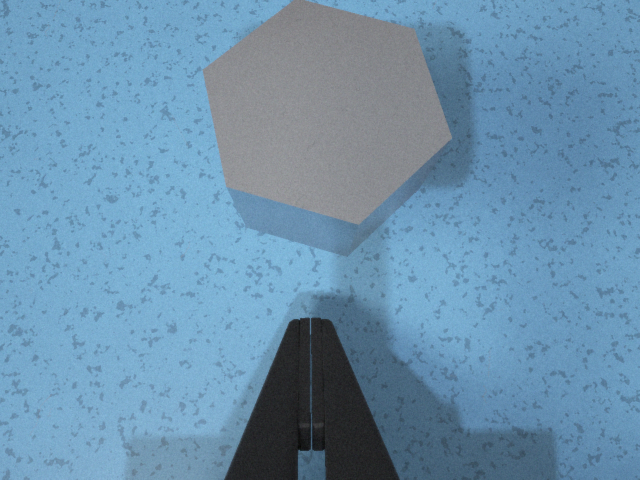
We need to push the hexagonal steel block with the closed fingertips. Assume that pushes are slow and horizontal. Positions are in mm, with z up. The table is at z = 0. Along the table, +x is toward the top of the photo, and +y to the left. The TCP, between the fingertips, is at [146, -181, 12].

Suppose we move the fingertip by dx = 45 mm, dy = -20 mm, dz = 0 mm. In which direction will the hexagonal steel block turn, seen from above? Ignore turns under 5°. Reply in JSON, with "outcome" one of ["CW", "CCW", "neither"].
{"outcome": "CCW"}

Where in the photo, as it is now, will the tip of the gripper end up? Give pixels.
[388, 155]

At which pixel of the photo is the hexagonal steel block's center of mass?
[323, 136]

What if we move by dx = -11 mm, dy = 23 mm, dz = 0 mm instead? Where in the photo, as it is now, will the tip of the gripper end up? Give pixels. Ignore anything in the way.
[209, 379]
